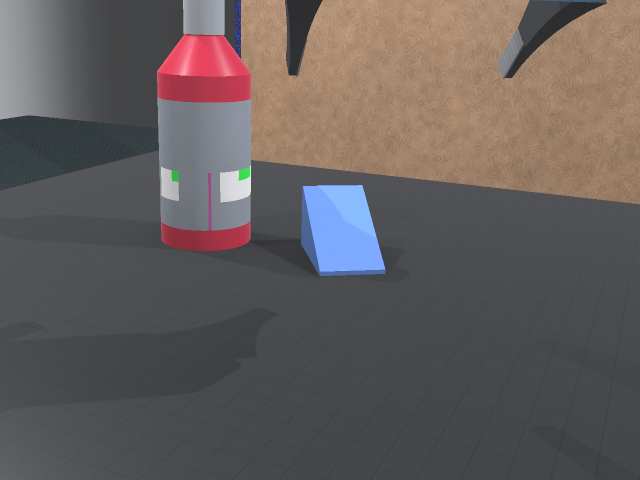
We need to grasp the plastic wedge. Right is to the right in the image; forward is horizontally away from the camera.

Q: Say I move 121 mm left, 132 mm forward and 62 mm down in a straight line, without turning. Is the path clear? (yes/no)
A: yes
